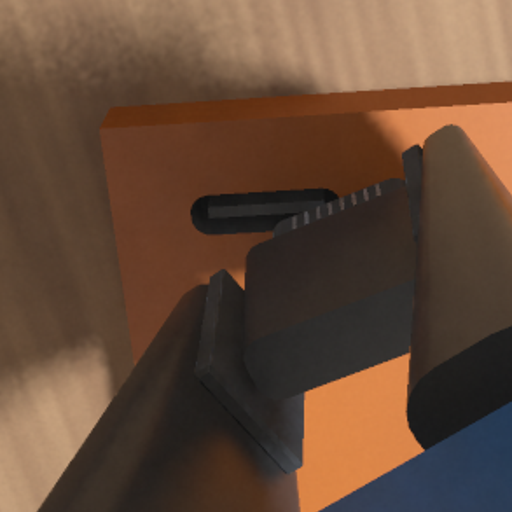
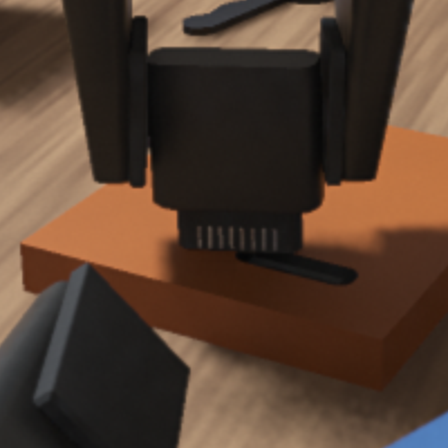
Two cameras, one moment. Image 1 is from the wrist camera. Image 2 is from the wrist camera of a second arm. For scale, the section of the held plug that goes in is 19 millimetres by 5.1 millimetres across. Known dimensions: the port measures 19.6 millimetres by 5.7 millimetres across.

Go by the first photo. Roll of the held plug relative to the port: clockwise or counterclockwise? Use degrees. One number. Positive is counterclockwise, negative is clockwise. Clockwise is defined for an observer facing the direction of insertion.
+18

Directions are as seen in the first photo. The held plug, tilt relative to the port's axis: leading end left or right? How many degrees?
3° left

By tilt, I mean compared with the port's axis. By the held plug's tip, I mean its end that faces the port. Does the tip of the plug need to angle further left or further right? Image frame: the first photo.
Further right

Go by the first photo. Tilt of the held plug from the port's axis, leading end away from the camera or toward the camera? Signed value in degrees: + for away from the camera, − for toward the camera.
-1

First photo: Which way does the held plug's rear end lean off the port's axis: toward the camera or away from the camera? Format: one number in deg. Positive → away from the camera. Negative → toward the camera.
+1

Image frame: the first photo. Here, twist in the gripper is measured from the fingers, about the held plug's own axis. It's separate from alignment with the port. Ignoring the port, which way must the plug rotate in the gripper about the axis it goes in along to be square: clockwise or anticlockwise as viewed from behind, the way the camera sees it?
anticlockwise

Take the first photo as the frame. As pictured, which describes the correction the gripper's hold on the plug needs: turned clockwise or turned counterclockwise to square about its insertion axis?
It needs to be turned counterclockwise.

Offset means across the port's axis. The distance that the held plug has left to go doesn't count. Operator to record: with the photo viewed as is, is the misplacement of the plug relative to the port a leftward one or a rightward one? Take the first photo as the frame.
Rightward

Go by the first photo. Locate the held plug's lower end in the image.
[342, 215]

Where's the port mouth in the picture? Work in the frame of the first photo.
[266, 211]

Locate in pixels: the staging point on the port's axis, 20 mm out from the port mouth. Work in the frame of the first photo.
[257, 283]

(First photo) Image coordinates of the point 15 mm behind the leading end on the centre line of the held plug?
[349, 270]

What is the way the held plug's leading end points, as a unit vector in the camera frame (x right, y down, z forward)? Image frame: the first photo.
[-0.04, -0.40, 0.92]

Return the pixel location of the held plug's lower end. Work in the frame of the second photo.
[241, 244]

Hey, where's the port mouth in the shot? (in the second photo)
[296, 265]

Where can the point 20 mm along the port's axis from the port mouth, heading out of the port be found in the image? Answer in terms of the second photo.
[295, 141]

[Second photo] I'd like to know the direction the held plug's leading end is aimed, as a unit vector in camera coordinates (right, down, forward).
[0.02, 0.95, 0.31]

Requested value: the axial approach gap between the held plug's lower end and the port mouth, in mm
1

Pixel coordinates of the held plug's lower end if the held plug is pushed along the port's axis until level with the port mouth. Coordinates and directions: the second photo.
[241, 247]

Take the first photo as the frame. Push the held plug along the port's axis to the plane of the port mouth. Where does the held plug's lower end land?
[342, 213]

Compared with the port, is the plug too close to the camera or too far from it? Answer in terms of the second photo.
Too far

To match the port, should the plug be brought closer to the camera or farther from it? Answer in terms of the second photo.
Closer
